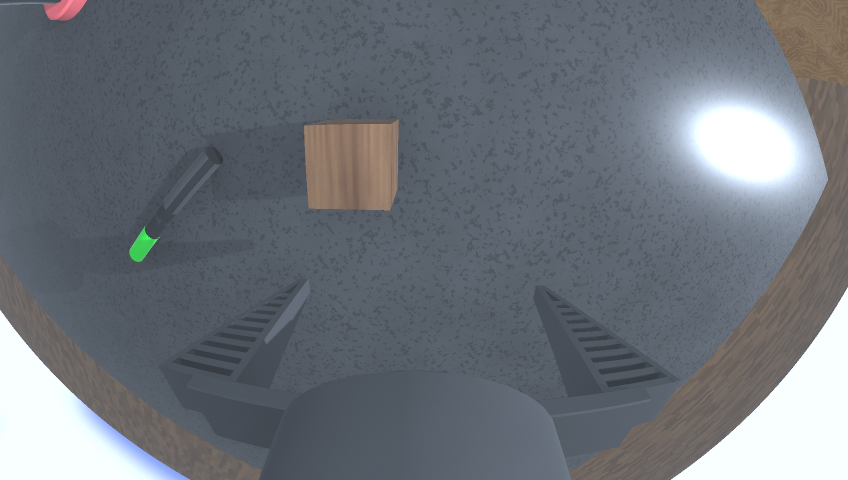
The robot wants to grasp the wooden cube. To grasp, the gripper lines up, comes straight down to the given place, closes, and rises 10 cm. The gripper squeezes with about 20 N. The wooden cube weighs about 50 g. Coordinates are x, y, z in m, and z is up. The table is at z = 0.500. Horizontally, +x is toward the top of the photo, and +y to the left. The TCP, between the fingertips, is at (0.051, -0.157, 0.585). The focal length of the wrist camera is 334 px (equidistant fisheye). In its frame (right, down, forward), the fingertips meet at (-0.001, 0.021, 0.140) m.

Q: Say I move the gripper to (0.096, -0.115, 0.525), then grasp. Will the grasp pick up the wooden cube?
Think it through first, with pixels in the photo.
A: Open fingertips: (268, 161) and (438, 160)
Their height above the table: 0.025 m
Way in: clear.
The fingers overlap it by 0.019 m from their tips.
Width at the pads: 0.043 m
Once gripped, the pads press on it head-on.
Weight: about 50 g
Center of mass: (355, 160), 0.002 m horizontally from the middle of where it's gripped
The pads can hold that.
Answer: Yes.

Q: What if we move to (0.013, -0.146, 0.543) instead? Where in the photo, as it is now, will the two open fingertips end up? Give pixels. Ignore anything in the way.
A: (323, 303) and (487, 309)

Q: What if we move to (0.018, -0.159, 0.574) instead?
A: (330, 328) and (522, 333)
